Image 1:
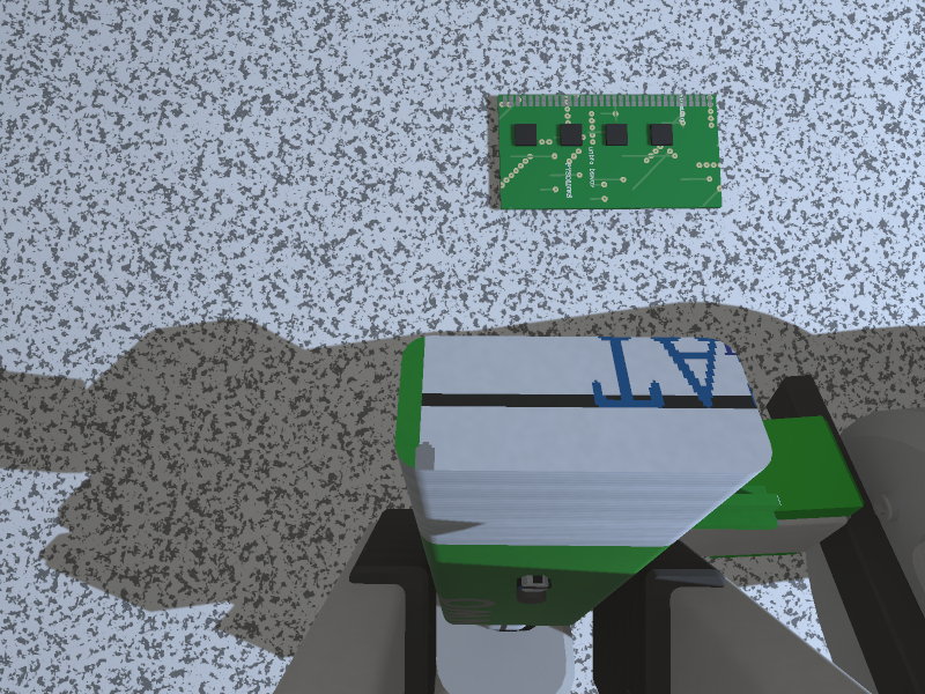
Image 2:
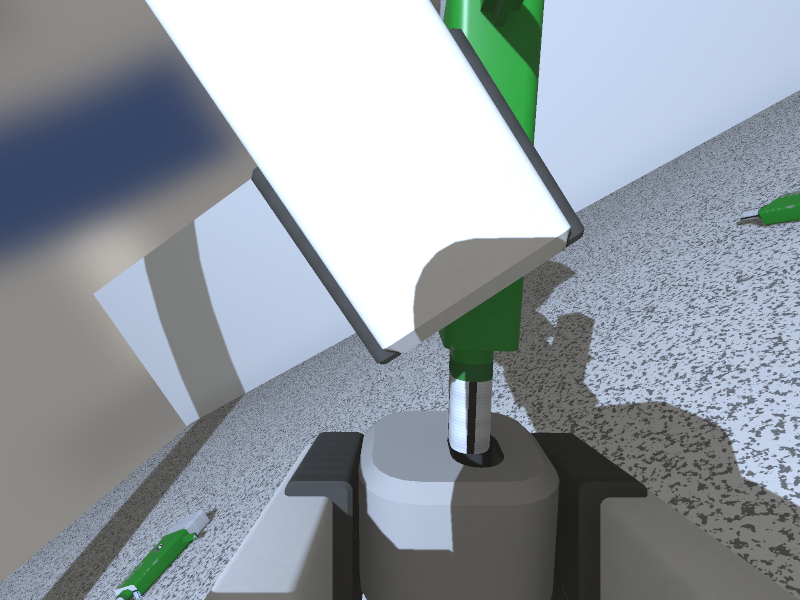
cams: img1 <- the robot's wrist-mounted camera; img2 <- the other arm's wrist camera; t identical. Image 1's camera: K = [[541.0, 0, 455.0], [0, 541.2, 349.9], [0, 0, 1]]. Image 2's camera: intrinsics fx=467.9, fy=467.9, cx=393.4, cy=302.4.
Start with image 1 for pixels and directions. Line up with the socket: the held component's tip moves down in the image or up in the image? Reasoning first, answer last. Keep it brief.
Tip at (502, 613), socket at (510, 608)
Gap along the axis ≈ 0.3 mm
Pushed straight in, it lands at (502, 613)
Its miss has a component of 4.9 px down in the image
Scale that way ≈ 6.51 px/mm
Offset = 4.9 / 6.51 = 0.8 mm
So: up
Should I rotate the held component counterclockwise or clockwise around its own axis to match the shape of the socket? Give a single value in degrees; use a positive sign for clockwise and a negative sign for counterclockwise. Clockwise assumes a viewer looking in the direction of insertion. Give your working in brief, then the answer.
Across its tip, its midline runs from (477, 612) to (528, 613)
Matched to the socket, that would run from (477, 613) to (527, 612)
So it's rolled about 1° clockwise
So: -1
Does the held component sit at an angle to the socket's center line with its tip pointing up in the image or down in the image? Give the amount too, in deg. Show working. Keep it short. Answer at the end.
Tip at (502, 613)
50 mm back along its center line: (539, 504)
If it were straight, that would be at (562, 514)
The difference has a component of 9.3 px up in the image
At about 10.71 px/mm, that's 9.3 / 10.71 = 0.9 mm
Its back end leans asin(0.9 / 50) = 1° that way, so its tip points down in the image
So: down, 1°
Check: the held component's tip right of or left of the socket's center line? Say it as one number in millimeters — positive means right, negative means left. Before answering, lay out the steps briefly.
Tip at (502, 613), socket at (510, 608)
Gap along the axis ≈ 0.3 mm
Pushed straight in, it lands at (502, 613)
Its miss has a component of 8.1 px left
Scale that way ≈ 5.92 px/mm
Offset = 8.1 / 5.92 = 1.4 mm
So: -1.4
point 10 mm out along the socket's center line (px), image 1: (518, 596)
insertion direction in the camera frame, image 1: [-0.04, 0.58, 0.82]
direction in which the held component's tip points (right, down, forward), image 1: [0.00, 0.59, 0.81]
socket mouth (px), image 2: (474, 447)
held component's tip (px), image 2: (467, 440)
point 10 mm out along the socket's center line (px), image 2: (476, 374)
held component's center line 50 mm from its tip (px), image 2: (482, 49)
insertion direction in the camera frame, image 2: [0.00, 0.99, 0.16]
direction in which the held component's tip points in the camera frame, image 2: [-0.02, 0.99, 0.12]
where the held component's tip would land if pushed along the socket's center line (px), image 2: (467, 442)
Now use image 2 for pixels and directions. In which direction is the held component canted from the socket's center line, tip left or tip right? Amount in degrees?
left, 1°
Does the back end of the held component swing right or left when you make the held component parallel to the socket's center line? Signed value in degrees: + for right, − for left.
-1
